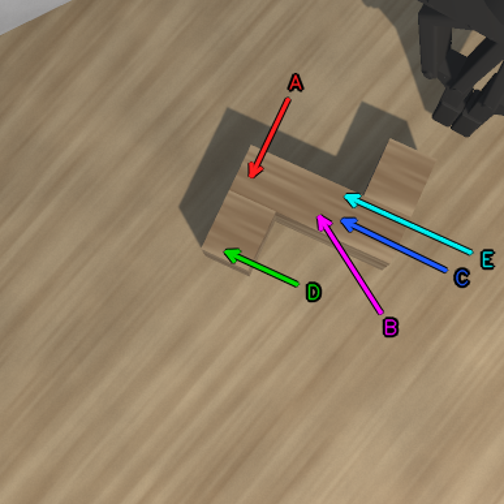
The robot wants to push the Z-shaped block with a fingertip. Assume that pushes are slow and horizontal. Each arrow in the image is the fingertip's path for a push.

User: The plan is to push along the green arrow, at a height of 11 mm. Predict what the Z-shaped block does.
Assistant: It slides, and turns clockwise by about 20° (seen from above).
